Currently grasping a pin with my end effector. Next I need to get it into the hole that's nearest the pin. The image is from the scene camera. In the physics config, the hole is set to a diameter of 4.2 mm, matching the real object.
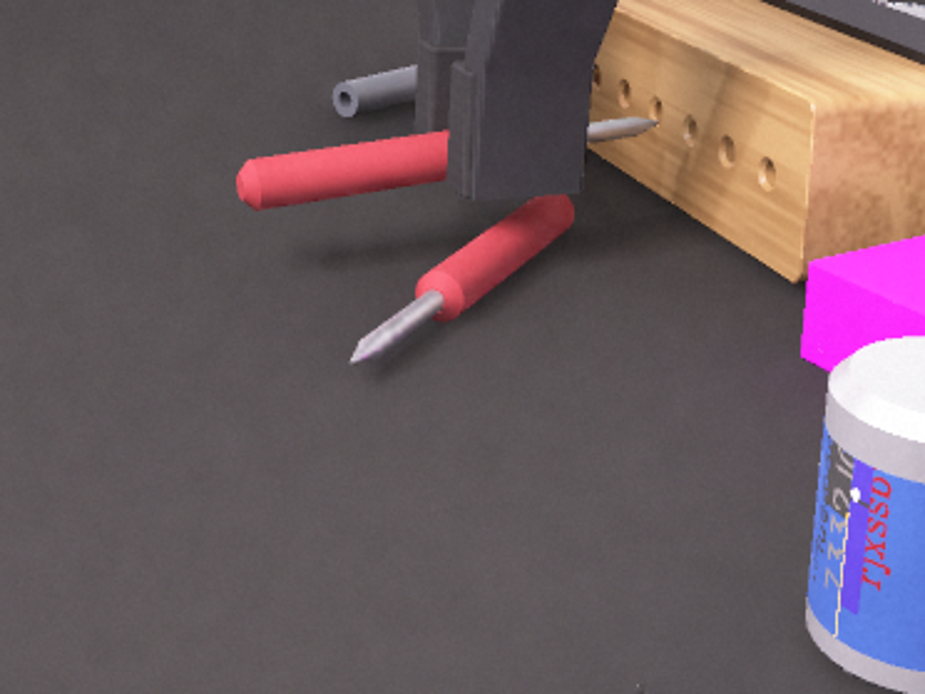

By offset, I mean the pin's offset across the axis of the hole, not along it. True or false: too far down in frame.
False
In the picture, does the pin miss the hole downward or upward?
It misses upward in the picture.
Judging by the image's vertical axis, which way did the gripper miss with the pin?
Up
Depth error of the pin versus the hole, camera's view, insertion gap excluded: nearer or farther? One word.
nearer
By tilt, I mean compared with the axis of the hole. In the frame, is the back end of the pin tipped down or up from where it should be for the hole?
down
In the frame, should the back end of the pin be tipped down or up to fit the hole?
up
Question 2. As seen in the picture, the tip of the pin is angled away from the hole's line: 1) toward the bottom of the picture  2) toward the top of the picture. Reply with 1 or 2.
2
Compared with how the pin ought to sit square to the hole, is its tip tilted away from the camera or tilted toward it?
Away from the camera
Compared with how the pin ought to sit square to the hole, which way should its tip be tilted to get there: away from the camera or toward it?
Toward it
